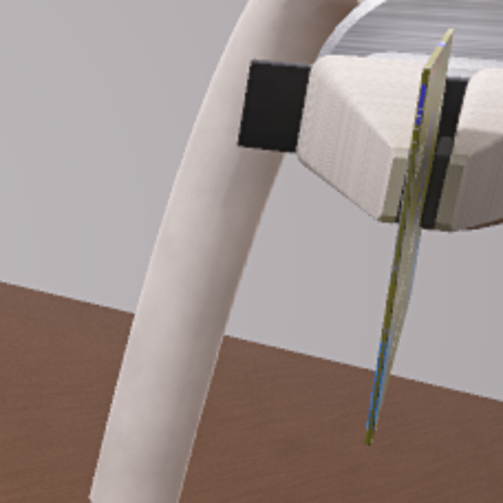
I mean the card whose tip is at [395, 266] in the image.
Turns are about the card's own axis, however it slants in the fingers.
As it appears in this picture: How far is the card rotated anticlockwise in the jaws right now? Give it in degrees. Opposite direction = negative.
3
